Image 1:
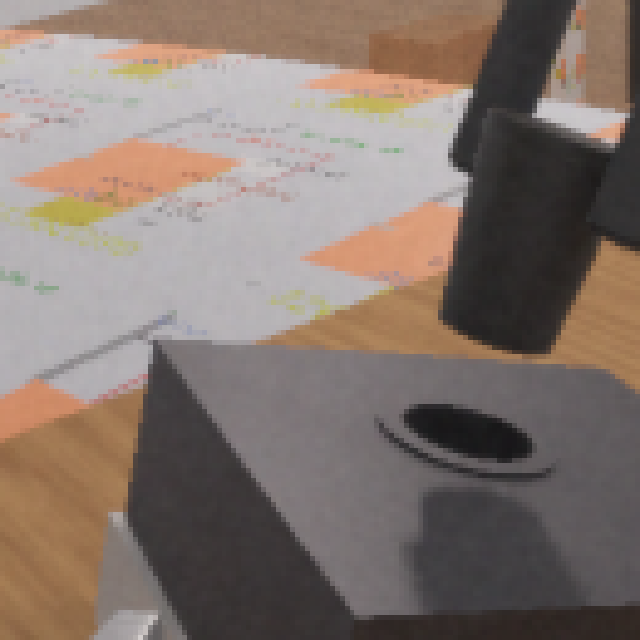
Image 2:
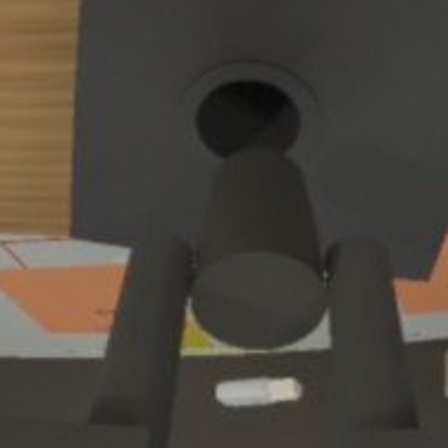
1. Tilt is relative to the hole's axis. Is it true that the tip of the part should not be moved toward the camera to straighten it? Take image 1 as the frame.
Yes
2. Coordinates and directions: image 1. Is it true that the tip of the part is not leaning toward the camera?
No
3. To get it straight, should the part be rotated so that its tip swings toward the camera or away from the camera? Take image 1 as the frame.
Away from the camera
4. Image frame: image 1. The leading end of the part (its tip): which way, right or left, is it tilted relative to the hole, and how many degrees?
Left, 3.3°
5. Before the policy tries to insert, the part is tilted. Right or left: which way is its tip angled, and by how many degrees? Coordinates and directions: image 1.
Left, 3.3 degrees
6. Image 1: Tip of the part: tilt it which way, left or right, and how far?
3.3° to the right
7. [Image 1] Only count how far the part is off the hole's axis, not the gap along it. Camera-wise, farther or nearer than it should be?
Nearer
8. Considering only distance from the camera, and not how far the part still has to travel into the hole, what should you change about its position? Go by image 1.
Move it farther from the camera
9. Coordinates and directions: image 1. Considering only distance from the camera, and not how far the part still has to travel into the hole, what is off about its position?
It is too close to the camera
